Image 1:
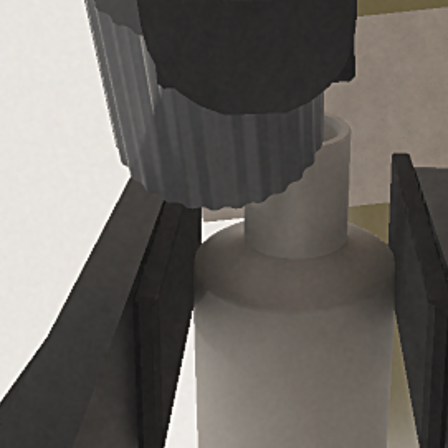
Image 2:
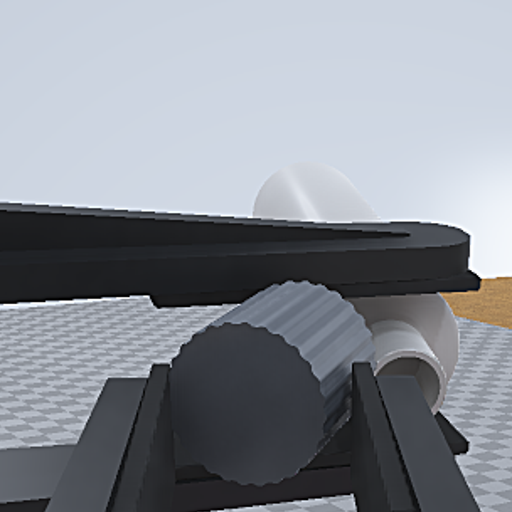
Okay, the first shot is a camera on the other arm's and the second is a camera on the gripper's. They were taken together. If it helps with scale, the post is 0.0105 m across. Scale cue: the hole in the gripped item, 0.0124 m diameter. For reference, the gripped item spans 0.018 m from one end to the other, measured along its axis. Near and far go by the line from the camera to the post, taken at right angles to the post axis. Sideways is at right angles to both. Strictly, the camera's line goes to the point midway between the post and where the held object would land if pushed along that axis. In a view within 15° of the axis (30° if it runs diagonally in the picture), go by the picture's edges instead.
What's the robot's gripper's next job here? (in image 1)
Swing the gripped item's back end 2.6° to the right and 26.1° further from the camera, pivoting on its leading end. Move the gripped item 7 mm to the right and 13 mm further from the camera. Then guide it straight on.
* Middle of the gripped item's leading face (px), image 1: (220, 128)
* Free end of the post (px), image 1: (297, 127)
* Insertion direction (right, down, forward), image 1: [-0.04, 0.88, 0.47]
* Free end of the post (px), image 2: (405, 389)
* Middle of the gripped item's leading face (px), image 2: (303, 355)
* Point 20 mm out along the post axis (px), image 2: (443, 454)
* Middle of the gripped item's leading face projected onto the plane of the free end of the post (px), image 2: (297, 341)
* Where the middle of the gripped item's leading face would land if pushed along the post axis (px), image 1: (221, 184)
